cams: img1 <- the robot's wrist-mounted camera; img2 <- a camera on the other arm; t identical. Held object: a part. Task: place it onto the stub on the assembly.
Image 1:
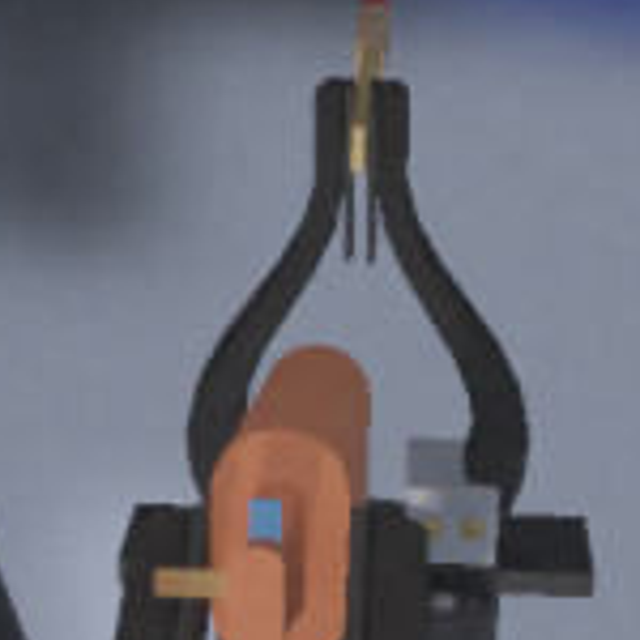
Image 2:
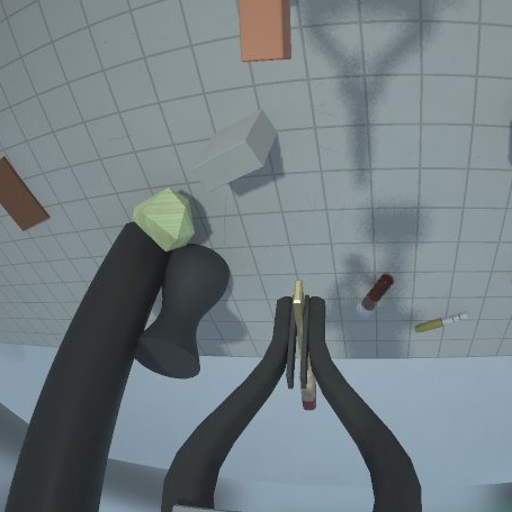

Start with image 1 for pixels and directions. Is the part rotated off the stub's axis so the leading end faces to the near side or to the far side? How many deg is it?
18 degrees to the far side

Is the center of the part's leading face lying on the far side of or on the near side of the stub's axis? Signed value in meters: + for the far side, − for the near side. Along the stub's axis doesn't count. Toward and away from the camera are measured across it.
+0.0073

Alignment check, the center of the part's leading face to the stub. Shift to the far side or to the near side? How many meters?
0.0073 m to the near side

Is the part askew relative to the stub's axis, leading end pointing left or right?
right
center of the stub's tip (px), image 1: [358, 150]
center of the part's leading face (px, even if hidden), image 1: [327, 409]
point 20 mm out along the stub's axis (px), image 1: [352, 196]
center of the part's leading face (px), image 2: [268, 60]
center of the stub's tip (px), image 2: [297, 290]
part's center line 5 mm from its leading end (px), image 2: [267, 33]
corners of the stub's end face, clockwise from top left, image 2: [295, 279], [301, 279], [300, 301], [293, 301]
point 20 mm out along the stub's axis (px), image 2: [292, 242]
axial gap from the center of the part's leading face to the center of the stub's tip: 0.0719 m
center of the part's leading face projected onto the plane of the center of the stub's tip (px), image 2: [294, 309]
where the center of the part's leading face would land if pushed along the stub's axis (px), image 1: [354, 190]

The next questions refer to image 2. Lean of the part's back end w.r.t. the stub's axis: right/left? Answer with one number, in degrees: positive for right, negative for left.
+2
